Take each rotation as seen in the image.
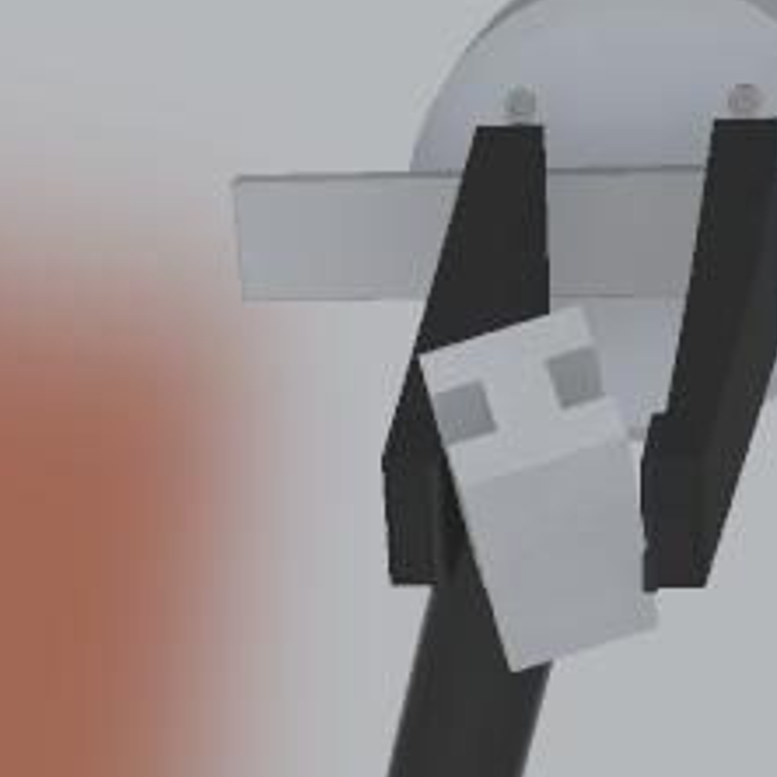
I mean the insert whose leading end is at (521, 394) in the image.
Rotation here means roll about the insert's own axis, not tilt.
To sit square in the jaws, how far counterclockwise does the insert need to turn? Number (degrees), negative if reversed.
-19.8
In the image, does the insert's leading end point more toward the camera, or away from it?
Toward
